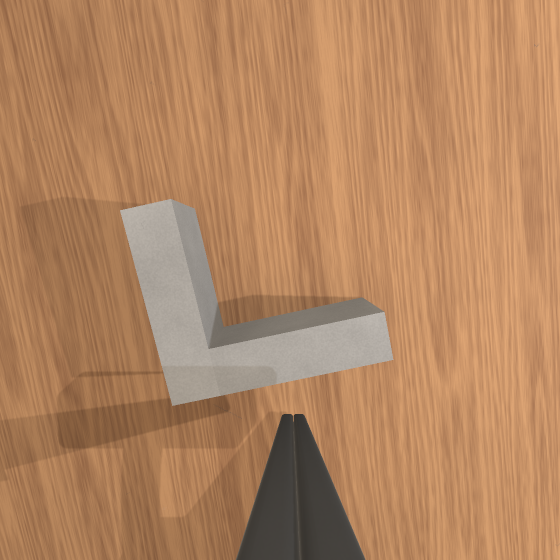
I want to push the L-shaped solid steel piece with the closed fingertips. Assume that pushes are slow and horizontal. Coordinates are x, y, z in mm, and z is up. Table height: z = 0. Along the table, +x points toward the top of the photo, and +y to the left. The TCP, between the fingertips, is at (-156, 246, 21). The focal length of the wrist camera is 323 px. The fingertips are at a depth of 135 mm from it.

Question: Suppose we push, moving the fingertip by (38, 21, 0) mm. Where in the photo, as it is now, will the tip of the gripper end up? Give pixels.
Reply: (242, 333)

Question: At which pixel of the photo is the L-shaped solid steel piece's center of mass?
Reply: (238, 319)

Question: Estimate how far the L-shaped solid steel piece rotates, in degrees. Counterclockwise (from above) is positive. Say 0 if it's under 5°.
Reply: 0
